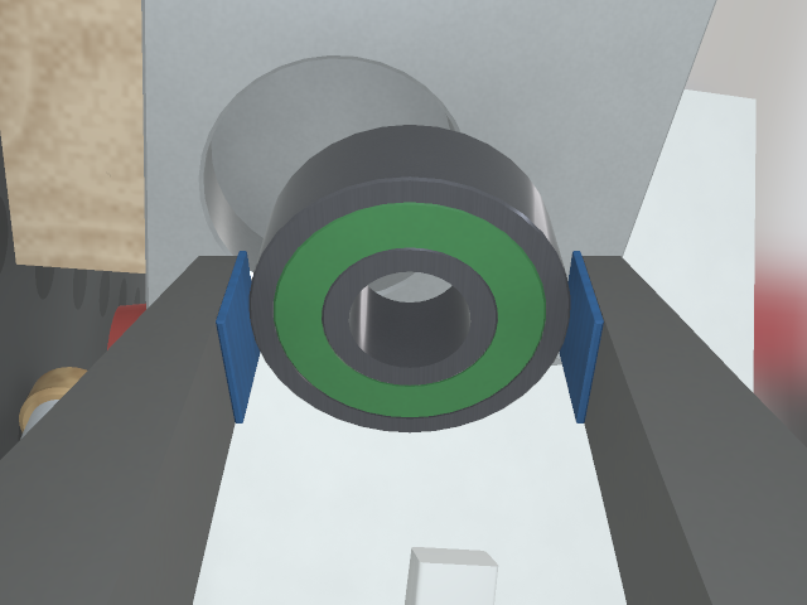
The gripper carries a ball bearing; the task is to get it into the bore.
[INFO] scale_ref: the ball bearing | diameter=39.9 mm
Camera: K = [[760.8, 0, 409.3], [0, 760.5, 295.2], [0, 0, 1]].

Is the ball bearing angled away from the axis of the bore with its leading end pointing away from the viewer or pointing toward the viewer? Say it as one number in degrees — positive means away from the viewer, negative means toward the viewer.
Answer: -2

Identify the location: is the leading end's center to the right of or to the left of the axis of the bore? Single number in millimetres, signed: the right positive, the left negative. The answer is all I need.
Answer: 8.4

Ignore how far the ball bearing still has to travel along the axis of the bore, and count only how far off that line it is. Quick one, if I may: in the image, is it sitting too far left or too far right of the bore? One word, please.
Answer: right

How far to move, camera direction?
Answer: 4.3 mm toward the camera.

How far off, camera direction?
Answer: 4.3 mm too far from the camera.

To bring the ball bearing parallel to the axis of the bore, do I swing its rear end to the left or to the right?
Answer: Right

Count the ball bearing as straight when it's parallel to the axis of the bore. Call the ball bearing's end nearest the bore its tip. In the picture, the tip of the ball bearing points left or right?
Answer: right
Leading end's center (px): (409, 258)
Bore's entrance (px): (338, 191)
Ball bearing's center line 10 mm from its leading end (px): (409, 301)
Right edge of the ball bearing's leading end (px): (553, 242)
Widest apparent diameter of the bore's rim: 263 px
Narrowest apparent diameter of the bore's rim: 239 px
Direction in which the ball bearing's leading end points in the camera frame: [0.00, -0.59, 0.81]
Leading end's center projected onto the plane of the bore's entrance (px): (396, 206)
